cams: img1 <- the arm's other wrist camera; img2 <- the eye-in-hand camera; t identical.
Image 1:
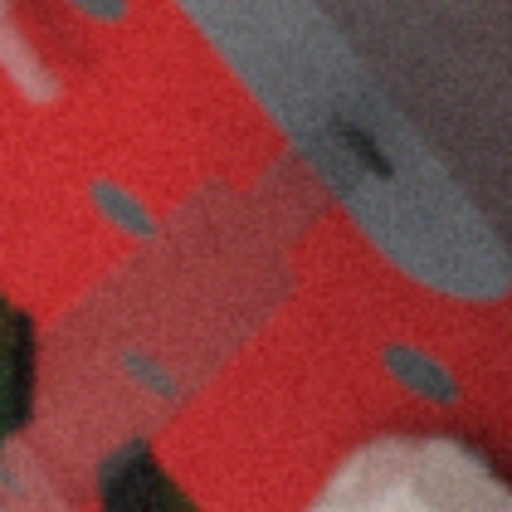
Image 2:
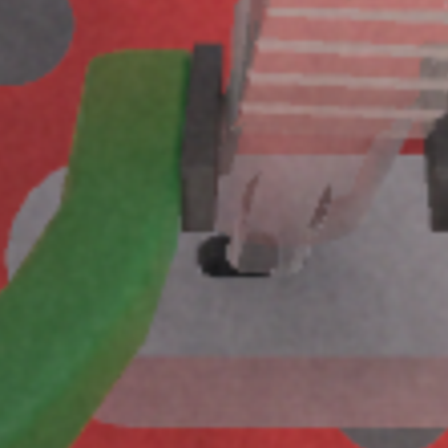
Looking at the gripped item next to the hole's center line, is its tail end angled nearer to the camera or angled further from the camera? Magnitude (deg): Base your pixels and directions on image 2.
1° nearer
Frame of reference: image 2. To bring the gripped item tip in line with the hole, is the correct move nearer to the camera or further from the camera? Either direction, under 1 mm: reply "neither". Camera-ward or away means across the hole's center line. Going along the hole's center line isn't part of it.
neither
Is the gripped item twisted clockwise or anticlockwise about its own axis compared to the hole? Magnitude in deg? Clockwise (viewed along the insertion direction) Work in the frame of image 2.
0°
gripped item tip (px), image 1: (348, 139)
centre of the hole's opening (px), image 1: (366, 154)
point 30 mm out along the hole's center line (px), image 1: (166, 414)
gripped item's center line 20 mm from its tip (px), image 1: (201, 286)
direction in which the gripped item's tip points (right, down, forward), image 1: [0.66, -0.60, 0.44]
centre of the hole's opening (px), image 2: (237, 255)
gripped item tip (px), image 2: (266, 254)
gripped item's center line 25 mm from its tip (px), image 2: (302, 156)
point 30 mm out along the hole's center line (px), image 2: (221, 131)
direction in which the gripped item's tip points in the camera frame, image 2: [-0.12, 0.44, 0.89]
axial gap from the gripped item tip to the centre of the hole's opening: 0.5 mm
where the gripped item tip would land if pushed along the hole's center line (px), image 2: (266, 256)
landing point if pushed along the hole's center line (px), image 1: (351, 135)
